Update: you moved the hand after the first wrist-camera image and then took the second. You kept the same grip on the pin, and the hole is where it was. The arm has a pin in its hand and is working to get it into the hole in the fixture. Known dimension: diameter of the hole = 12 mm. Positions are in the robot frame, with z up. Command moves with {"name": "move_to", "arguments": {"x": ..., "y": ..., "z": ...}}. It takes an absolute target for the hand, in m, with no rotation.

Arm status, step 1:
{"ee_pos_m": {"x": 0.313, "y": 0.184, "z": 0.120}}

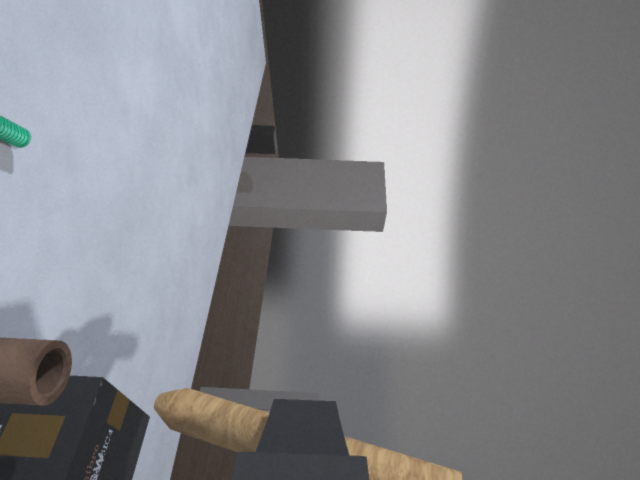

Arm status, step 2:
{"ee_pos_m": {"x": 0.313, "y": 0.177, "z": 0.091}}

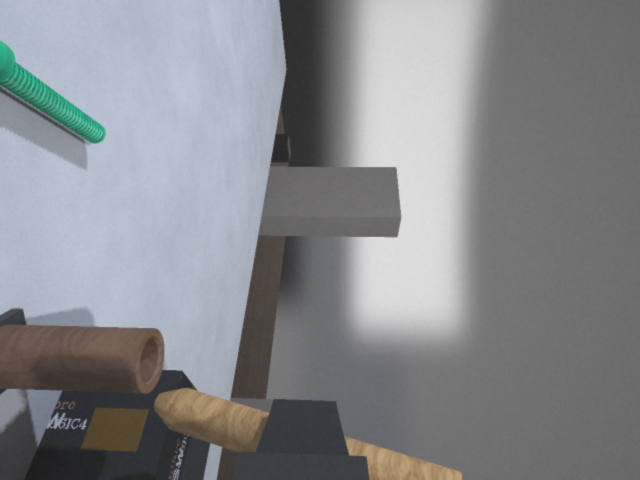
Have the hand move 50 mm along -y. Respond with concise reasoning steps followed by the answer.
Now at {"x": 0.313, "y": 0.177, "z": 0.091}
Move by {"x": 0.000, "y": -0.050, "z": 0.000}
x: 0.313 + 0.000 = 0.313
y: 0.177 - 0.050 = 0.127
z: 0.091 + 0.000 = 0.091
So: {"name": "move_to", "arguments": {"x": 0.313, "y": 0.127, "z": 0.091}}
